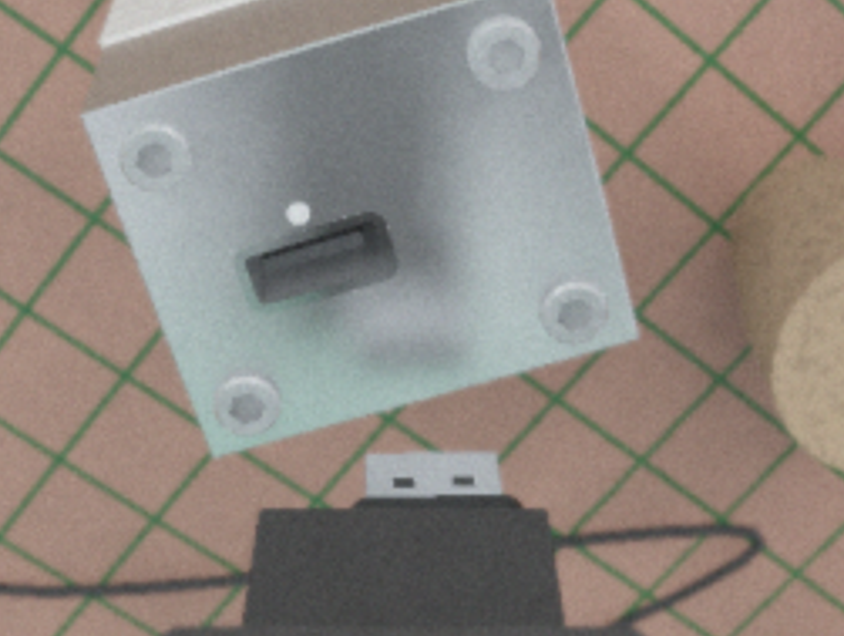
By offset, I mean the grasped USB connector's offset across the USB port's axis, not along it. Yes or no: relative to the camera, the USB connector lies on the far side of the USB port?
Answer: Yes
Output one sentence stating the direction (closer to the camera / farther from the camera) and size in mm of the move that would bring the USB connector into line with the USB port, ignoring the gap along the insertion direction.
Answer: Move it 16.7 mm closer to the camera.
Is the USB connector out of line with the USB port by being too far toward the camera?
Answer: No
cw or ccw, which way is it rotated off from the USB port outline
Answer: cw
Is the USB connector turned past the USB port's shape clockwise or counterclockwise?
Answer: clockwise
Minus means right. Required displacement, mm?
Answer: 8.6 mm
